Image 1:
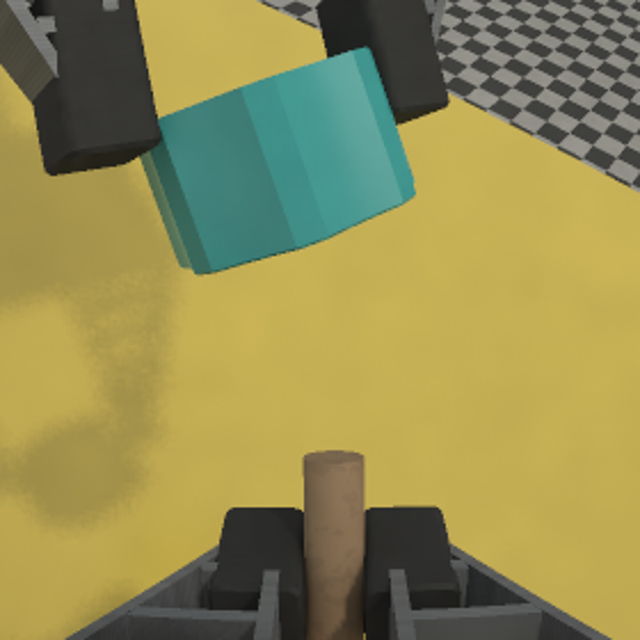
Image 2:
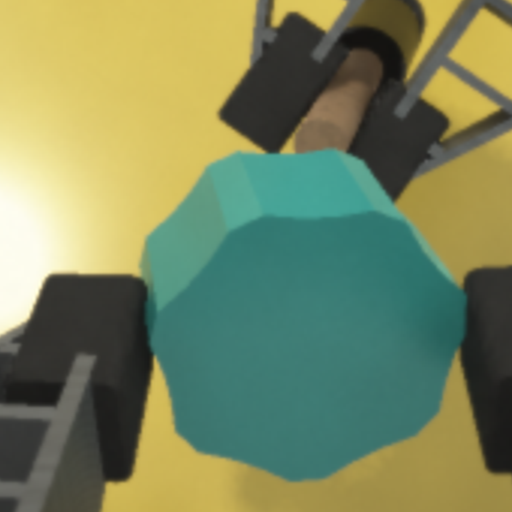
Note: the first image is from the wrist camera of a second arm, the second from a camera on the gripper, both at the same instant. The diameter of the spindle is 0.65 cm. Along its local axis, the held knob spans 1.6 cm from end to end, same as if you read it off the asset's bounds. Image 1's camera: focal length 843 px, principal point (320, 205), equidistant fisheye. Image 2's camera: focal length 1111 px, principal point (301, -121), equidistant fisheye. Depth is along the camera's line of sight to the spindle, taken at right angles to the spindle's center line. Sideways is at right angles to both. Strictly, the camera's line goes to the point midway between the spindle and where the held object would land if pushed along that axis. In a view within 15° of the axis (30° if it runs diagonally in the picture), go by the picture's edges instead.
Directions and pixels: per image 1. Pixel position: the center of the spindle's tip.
(333, 456)
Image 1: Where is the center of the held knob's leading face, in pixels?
(300, 227)
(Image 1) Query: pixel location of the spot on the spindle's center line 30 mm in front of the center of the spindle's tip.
(331, 175)
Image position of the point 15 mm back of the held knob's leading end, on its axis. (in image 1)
(255, 99)
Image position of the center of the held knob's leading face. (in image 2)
(281, 273)
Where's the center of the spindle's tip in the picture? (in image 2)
(319, 145)
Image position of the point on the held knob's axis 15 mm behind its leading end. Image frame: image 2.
(311, 346)
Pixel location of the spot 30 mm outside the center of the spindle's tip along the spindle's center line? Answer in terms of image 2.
(264, 244)
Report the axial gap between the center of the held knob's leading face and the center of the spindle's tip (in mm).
25 mm
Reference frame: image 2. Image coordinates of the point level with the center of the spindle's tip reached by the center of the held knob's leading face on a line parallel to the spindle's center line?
(323, 188)
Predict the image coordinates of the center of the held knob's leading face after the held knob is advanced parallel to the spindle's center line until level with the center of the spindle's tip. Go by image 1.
(302, 448)
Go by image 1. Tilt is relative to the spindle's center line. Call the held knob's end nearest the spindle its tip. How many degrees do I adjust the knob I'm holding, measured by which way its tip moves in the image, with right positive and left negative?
-19°
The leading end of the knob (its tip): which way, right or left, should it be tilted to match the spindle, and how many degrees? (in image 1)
Left, 19°
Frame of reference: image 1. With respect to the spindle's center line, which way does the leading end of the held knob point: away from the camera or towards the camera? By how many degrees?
away, 11°
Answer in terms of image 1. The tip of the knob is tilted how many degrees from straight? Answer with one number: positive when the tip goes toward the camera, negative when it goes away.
-11°
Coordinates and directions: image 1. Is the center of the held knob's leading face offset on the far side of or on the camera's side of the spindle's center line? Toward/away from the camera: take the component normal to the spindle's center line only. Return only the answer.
far side
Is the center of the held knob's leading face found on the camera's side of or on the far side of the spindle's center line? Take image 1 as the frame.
far side
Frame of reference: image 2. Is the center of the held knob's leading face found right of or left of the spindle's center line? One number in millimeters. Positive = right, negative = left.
3
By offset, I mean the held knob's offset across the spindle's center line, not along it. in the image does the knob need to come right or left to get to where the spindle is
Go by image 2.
left
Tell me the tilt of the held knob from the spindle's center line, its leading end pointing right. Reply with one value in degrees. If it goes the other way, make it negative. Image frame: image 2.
-20
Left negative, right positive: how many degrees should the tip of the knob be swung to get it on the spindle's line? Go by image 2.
20°
